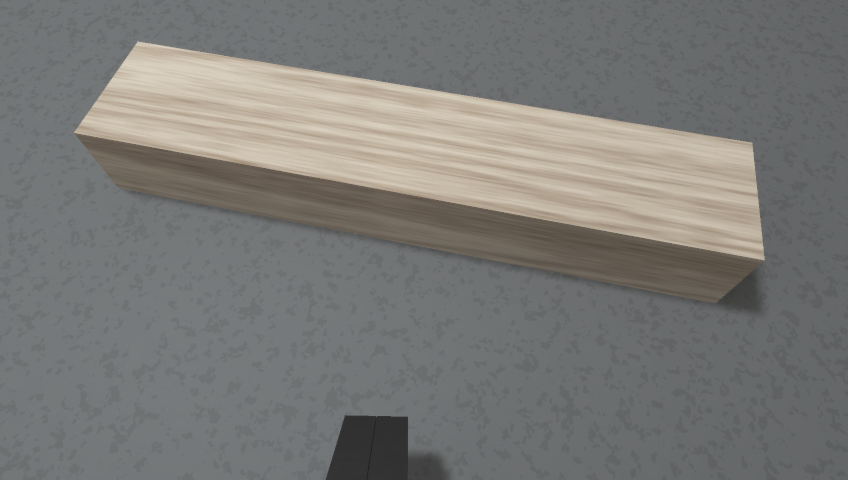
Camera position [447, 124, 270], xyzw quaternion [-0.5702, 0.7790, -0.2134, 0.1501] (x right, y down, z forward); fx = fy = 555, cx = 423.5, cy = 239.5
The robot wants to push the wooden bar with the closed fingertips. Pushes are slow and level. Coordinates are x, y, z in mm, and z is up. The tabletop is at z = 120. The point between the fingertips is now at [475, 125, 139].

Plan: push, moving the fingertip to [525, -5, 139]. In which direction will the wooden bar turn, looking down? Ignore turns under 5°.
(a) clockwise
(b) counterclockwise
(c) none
b

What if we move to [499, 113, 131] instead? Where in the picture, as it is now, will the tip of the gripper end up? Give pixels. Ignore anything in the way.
[399, 330]

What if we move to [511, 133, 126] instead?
[318, 317]
